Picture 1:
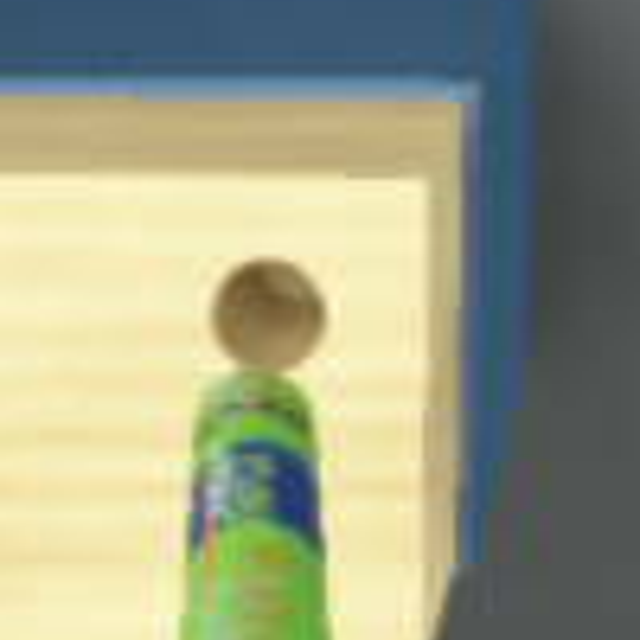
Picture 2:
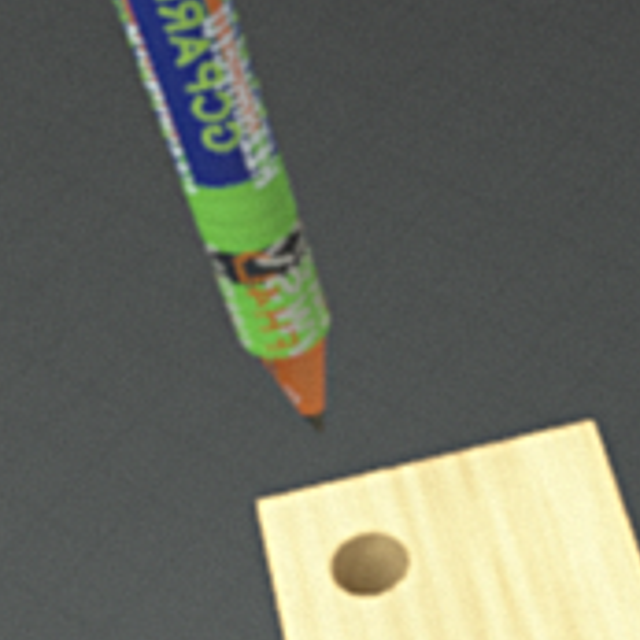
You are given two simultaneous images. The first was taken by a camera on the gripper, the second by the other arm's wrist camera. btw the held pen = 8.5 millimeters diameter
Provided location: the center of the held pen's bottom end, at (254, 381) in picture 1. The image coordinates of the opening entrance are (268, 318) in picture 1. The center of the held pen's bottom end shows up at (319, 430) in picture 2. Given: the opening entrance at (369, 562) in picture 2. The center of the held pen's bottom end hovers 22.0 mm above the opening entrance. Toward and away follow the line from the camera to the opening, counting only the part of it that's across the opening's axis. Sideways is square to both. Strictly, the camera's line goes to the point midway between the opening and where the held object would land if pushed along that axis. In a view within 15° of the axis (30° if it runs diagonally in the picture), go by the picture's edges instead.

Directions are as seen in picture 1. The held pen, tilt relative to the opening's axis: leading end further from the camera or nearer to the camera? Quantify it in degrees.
4° further
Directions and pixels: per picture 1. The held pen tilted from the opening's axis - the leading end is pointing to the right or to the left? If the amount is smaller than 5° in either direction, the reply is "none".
Left
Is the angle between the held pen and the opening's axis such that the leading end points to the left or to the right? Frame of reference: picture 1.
Left
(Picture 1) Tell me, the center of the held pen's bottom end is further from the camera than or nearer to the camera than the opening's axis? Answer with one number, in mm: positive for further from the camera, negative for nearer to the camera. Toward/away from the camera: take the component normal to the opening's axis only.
-2
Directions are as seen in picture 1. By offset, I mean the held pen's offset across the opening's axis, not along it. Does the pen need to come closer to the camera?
No.
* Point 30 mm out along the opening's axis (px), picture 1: (211, 419)
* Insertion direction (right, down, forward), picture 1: [0.17, -0.44, 0.88]
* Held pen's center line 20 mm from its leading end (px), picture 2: (266, 272)
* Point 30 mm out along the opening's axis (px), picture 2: (312, 392)
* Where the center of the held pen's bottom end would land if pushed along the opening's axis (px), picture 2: (360, 550)
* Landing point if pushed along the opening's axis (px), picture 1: (293, 309)
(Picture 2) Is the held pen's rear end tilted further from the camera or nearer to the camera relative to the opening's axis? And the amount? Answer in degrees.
8° further
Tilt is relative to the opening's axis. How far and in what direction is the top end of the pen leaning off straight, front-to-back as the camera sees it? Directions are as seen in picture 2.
8° away from the camera
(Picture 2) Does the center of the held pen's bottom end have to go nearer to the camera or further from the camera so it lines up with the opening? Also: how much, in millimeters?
2 mm nearer
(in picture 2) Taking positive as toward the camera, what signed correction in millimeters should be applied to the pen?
+2 mm
